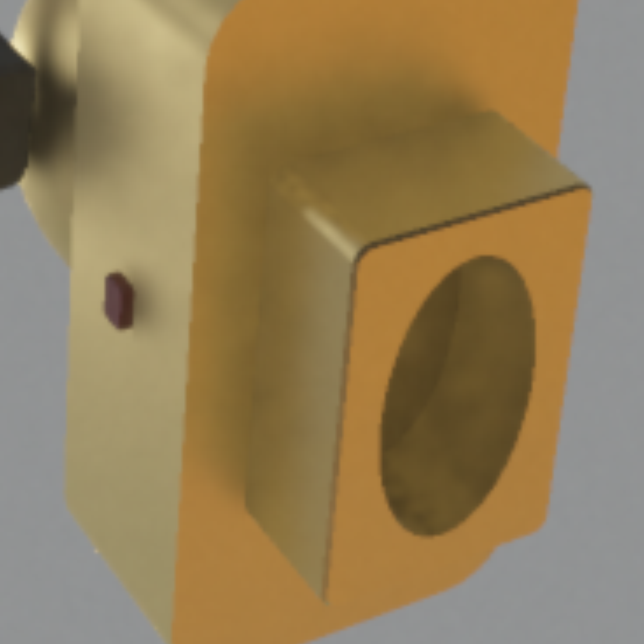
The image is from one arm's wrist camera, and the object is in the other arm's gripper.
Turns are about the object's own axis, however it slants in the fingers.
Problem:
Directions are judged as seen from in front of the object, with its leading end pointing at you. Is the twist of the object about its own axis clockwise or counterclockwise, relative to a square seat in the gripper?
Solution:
counterclockwise
